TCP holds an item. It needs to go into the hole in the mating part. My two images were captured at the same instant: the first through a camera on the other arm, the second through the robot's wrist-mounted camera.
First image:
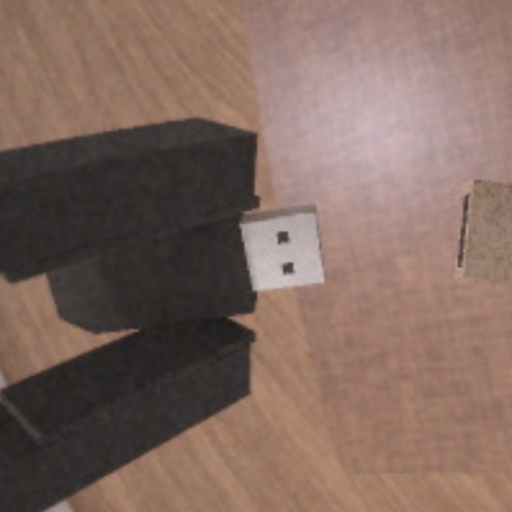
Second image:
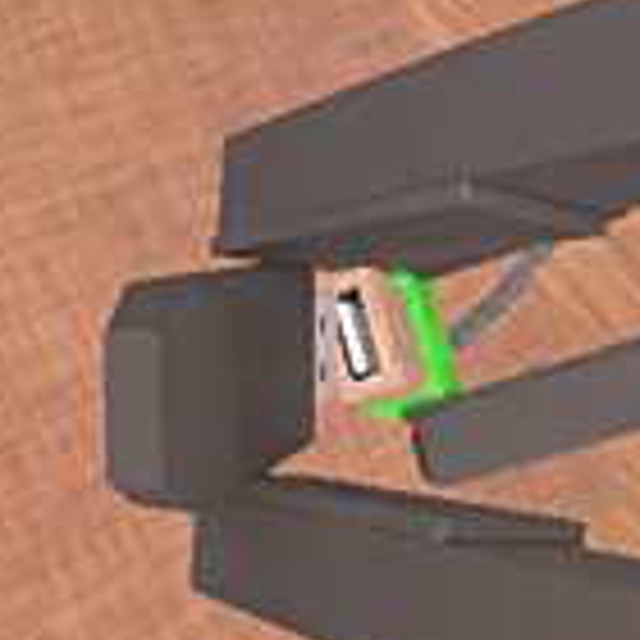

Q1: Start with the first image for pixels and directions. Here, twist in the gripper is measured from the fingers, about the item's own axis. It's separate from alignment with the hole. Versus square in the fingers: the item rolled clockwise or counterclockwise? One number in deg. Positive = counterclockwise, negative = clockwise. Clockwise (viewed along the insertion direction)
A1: +0.6

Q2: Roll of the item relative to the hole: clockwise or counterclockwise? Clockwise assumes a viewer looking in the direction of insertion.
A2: clockwise

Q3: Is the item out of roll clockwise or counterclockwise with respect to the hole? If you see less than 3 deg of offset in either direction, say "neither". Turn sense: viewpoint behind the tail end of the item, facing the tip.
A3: clockwise

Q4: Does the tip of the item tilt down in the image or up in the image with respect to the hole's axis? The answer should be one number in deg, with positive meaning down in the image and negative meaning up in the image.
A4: -12.9

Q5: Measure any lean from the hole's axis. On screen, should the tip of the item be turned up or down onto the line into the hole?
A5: down

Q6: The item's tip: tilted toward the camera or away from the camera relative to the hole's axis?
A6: away

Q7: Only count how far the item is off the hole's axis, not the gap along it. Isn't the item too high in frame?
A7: No

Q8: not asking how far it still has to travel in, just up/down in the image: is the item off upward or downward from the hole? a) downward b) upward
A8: a

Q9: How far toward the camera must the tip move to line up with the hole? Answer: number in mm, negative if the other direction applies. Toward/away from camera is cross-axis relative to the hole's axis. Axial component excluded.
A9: -3.6

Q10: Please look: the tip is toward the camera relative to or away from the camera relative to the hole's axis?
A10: toward
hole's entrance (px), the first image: (463, 230)
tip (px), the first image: (320, 243)
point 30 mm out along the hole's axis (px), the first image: (285, 212)
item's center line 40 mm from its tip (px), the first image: (88, 276)
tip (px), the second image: (318, 341)
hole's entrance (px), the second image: (355, 334)
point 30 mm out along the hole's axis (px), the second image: (255, 307)
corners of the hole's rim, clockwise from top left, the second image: (326, 297), (358, 284), (385, 373), (351, 384)
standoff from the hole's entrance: 23.4 mm
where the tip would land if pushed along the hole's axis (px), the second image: (388, 358)
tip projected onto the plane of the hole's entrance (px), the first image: (464, 257)

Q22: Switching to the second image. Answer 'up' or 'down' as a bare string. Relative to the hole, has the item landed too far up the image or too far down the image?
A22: down

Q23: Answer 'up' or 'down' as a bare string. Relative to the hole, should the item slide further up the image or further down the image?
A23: up
